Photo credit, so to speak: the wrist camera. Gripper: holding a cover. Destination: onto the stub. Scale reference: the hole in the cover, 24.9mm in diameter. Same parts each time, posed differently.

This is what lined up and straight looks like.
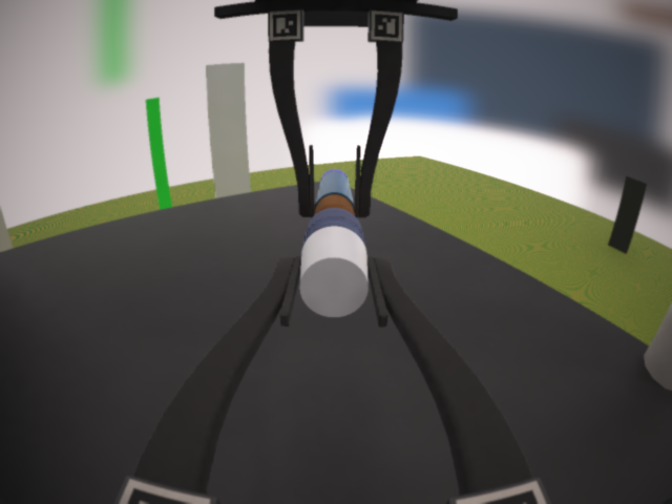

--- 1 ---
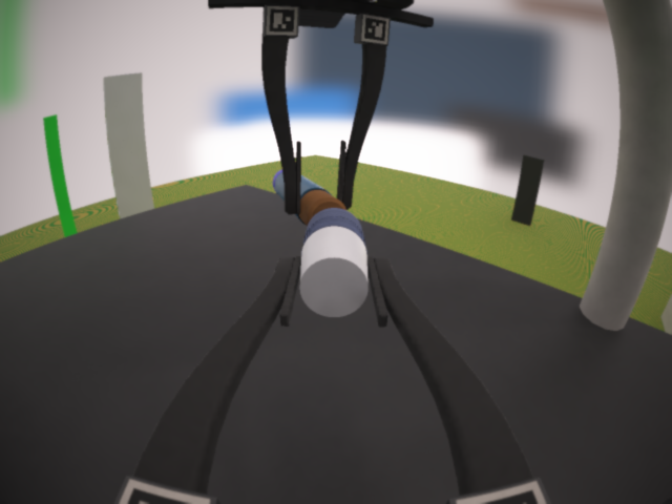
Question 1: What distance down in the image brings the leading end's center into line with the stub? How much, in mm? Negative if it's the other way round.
-2.4
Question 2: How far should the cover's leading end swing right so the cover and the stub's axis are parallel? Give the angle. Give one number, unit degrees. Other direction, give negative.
-19
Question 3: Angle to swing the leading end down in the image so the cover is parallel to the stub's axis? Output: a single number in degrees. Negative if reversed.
0
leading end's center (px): [334, 235]

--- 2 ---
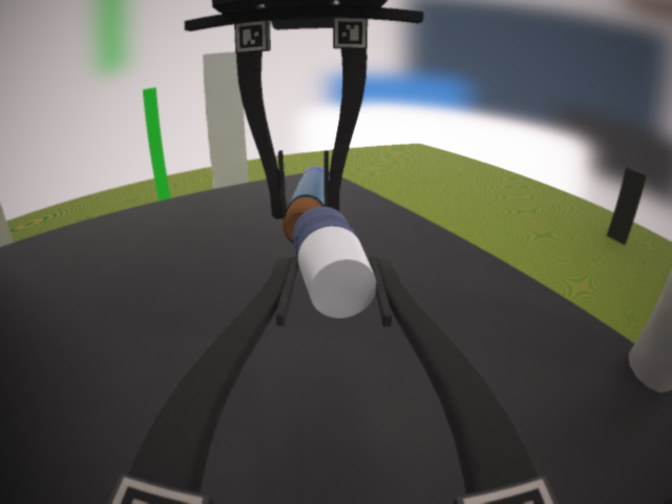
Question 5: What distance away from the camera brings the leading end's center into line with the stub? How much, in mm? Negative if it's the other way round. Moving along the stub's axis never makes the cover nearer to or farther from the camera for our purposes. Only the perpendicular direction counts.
7.6
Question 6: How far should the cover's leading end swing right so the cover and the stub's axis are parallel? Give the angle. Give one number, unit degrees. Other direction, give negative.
10
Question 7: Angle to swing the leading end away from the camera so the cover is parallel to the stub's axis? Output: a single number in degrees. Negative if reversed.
-3
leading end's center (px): [321, 233]
